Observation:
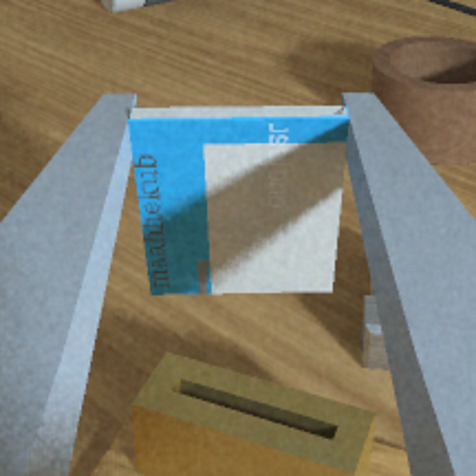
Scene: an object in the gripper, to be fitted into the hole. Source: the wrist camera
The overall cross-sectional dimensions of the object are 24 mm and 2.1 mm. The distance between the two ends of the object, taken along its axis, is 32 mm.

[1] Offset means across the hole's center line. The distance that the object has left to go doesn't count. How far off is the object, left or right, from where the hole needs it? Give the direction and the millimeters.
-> 2 mm left
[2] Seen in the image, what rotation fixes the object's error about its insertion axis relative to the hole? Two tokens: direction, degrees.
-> clockwise 23
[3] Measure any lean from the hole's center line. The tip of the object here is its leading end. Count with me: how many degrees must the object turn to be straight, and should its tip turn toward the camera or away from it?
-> 16 degrees, toward the camera.
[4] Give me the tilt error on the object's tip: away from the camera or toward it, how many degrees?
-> Away from the camera, 16°
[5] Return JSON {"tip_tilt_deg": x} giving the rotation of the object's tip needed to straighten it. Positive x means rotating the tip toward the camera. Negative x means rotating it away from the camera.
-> {"tip_tilt_deg": 16}
